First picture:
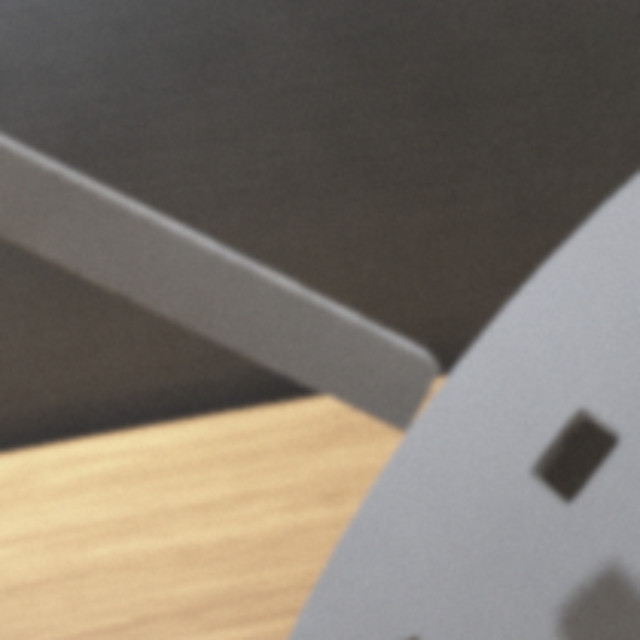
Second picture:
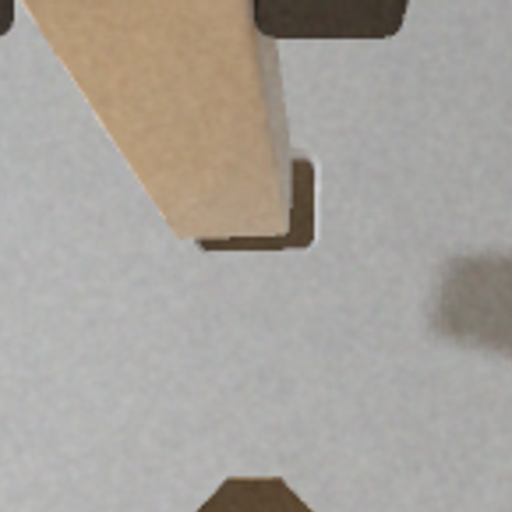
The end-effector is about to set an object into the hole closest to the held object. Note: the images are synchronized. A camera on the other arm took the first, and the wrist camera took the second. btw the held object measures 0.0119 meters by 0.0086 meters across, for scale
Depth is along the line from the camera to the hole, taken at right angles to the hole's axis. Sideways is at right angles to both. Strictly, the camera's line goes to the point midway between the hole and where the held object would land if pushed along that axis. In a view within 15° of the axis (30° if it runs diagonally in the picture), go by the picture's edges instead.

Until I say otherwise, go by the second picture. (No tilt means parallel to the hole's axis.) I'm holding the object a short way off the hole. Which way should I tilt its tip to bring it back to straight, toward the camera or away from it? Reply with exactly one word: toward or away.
toward
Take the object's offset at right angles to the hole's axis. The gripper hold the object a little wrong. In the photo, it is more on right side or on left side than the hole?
Left side
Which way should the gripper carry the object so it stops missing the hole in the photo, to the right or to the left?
It should carry it to the right.
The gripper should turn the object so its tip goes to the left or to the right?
So the tip goes to the left.
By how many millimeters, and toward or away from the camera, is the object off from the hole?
5.4 mm toward the camera.
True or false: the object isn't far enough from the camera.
True
